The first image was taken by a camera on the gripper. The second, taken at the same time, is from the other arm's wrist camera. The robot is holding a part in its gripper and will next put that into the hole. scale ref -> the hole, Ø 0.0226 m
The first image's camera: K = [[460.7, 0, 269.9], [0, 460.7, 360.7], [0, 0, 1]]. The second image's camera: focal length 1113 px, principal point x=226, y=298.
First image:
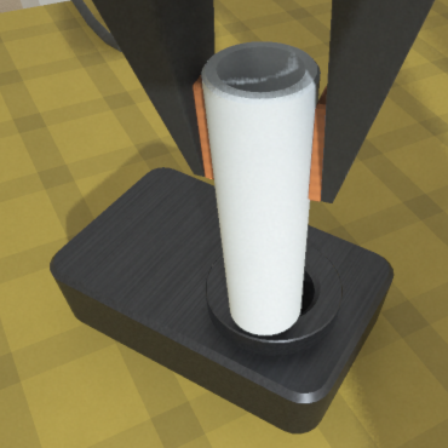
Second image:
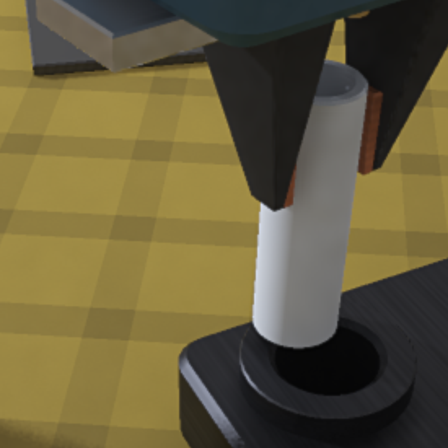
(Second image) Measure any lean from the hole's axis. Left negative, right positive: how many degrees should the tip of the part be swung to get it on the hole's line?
2°
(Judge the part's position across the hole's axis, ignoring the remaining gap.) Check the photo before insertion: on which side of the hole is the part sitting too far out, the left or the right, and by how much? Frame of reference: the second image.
The left, 8 mm
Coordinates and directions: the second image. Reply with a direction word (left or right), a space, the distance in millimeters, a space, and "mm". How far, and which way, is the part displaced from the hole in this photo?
left 8 mm
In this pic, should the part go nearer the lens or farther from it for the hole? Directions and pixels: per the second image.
Nearer
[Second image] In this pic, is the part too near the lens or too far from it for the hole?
Too far
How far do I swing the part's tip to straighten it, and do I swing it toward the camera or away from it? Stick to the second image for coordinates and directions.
2°, away from the camera
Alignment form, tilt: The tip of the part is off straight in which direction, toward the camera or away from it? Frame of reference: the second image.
The tip is off straight by 2° toward the camera.
